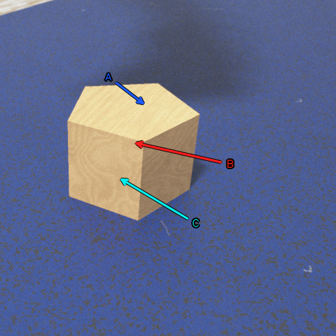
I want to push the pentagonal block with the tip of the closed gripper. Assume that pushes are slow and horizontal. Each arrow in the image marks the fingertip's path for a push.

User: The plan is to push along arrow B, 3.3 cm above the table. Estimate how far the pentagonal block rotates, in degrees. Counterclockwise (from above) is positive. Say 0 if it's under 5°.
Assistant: -23
